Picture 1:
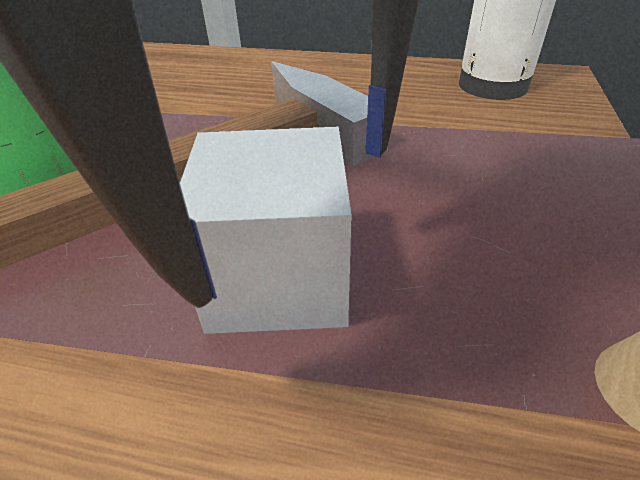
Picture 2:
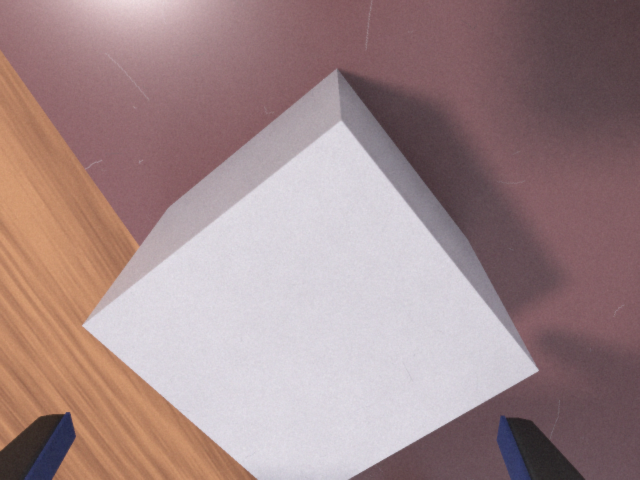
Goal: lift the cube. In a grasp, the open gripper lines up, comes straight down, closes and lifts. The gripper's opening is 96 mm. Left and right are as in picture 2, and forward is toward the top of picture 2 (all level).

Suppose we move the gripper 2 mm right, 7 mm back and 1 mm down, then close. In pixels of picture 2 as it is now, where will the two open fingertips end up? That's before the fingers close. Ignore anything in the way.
(87, 443) and (500, 447)

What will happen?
It slips out as the fingers close.
